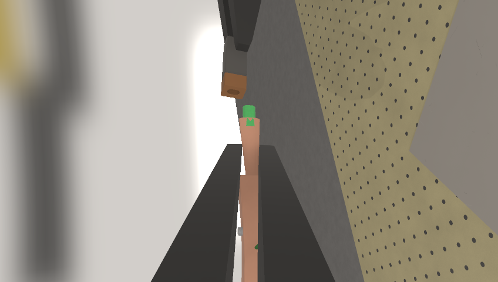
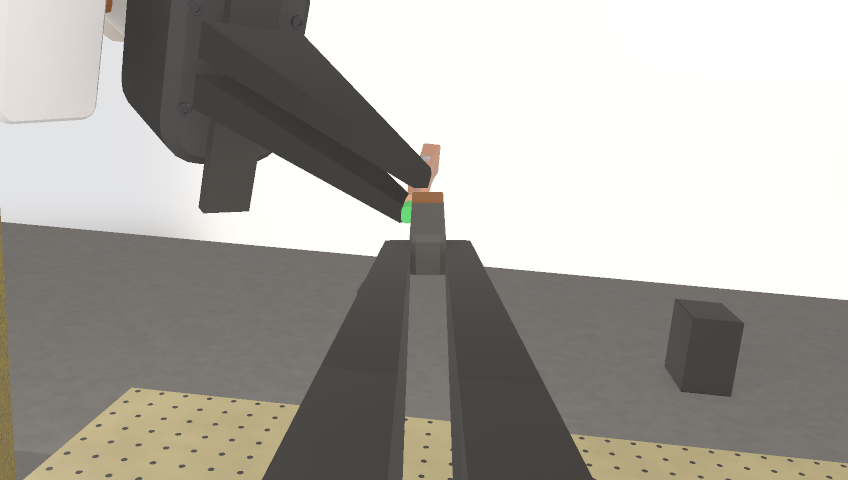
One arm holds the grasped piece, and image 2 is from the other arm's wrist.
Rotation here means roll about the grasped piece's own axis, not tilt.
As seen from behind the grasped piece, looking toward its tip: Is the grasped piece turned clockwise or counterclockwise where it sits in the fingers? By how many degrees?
clockwise, 10°
